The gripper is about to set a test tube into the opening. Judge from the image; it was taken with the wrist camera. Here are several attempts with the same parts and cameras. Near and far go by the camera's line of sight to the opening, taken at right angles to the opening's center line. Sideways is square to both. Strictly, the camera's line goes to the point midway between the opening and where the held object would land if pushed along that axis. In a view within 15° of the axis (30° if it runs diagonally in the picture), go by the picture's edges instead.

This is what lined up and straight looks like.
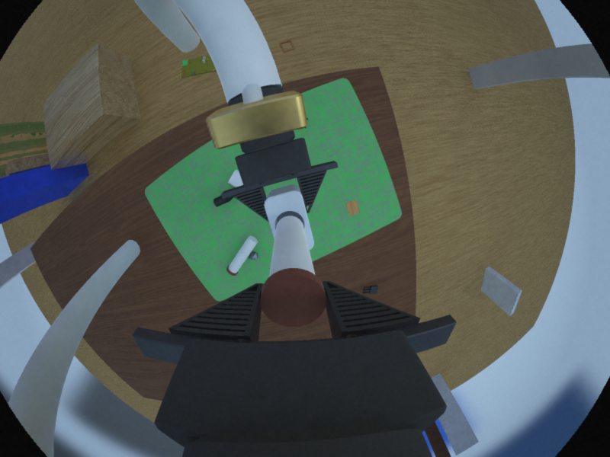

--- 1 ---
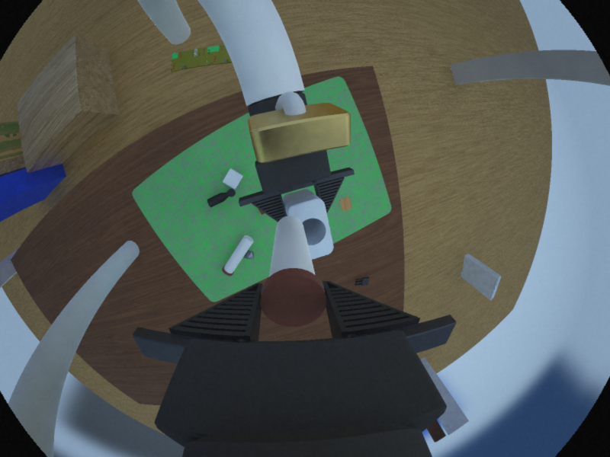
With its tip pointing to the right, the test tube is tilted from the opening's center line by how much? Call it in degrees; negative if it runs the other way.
5
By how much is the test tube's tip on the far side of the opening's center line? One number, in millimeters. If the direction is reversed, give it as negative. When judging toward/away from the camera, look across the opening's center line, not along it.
-18
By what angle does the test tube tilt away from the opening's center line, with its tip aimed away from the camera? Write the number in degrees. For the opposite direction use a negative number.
5
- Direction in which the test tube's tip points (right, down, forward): [-0.06, -0.30, 0.95]

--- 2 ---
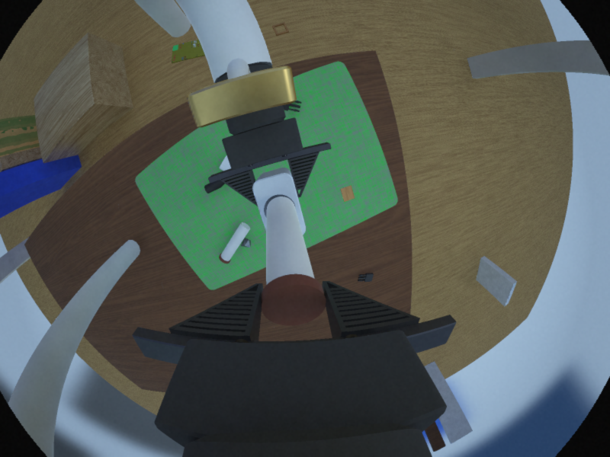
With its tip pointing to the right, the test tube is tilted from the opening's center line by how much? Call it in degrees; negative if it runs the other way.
-3
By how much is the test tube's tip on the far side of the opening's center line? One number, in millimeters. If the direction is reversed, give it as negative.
-2
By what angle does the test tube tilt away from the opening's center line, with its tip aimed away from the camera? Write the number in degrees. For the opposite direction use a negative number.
-8
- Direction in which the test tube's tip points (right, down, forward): [-0.14, -0.48, 0.87]

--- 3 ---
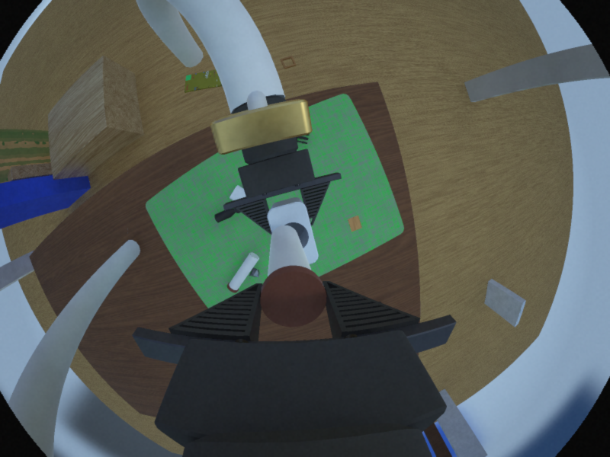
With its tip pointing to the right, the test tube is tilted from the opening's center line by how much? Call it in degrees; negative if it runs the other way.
-3
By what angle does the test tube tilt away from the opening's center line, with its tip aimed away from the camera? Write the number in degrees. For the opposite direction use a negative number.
0
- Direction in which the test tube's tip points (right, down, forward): [-0.11, -0.21, 0.97]
